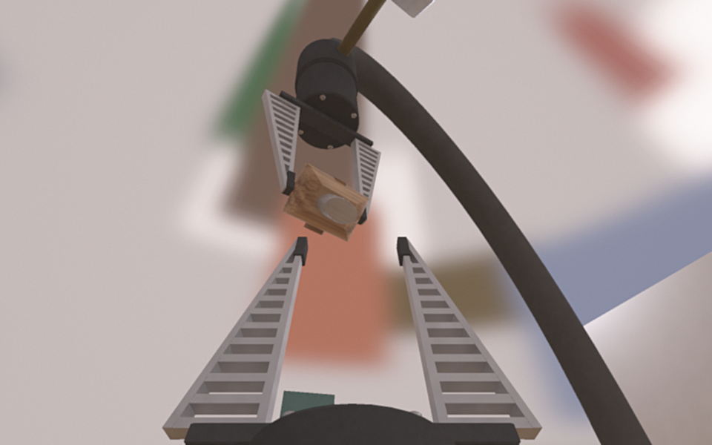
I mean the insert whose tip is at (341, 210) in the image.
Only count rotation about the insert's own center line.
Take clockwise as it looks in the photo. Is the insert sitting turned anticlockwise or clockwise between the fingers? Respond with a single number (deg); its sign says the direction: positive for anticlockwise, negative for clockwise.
-5
